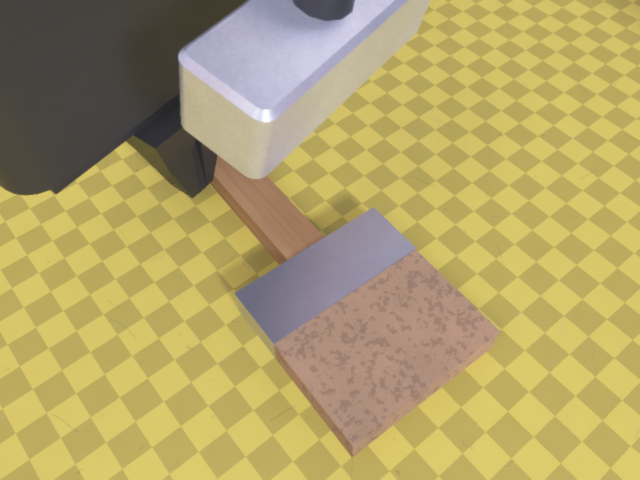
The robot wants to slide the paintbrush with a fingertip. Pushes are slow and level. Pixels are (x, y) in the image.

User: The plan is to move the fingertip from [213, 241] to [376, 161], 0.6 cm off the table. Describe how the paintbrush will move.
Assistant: It slides, and turns clockwise by about 50° (seen from above).
